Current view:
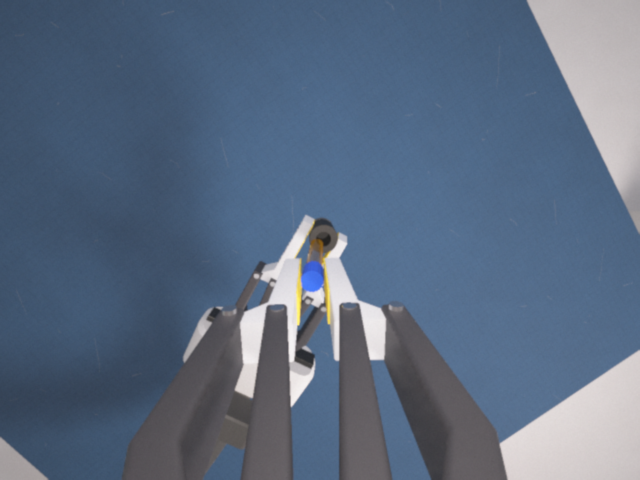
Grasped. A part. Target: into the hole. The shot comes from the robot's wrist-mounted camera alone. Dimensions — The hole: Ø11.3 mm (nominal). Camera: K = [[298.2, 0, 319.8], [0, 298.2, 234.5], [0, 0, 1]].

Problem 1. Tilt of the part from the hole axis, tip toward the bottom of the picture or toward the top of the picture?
up
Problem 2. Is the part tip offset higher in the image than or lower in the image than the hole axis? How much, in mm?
lower, 1.7 mm
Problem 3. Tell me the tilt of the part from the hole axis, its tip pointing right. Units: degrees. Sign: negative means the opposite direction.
3
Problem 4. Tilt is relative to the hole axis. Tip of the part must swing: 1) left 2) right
1
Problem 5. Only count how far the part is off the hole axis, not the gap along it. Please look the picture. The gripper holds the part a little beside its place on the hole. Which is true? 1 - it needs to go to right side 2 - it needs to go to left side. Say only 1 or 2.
1
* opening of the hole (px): x=323, y=239
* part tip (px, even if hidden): x=316, y=244
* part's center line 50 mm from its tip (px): x=313, y=269
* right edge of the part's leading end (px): x=322, y=244
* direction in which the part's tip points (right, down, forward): [0.02, -0.24, 0.97]
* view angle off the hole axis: 12°
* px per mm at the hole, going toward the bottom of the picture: 1.3
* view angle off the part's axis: 16°
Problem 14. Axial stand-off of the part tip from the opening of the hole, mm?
Unclear when looking along the axis: probably 1 to 24 mm. A side view would help.
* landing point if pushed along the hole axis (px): x=316, y=241
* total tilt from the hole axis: 5°
